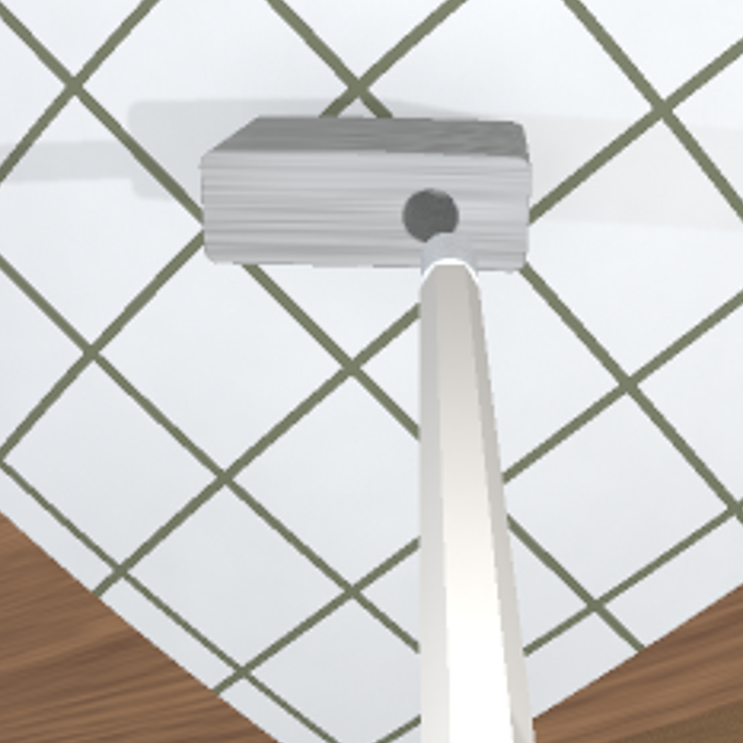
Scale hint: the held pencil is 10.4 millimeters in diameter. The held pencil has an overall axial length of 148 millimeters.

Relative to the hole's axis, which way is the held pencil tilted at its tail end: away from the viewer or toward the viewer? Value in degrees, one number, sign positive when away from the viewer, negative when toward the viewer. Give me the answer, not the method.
4
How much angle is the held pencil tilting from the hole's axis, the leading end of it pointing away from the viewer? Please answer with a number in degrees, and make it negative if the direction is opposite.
-4
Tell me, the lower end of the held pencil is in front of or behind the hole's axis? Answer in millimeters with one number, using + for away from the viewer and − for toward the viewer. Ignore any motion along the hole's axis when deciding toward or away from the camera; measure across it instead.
2
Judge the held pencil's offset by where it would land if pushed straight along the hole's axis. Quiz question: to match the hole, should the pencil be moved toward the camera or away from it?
Toward it
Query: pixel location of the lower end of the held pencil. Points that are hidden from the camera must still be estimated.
(447, 256)
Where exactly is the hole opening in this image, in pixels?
(430, 216)
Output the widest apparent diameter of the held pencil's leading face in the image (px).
44
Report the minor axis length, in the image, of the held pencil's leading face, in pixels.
40
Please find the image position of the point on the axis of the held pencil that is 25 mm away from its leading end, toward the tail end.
(451, 313)
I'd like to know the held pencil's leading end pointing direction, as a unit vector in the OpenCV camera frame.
[-0.06, -0.52, 0.85]
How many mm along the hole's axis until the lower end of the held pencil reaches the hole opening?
Can't tell exactly at this size: probably 14 to 35 mm. A closer look would help.
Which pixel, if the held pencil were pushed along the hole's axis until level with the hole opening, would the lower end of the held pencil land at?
(451, 229)
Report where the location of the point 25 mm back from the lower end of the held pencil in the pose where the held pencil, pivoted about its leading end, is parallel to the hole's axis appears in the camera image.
(441, 300)
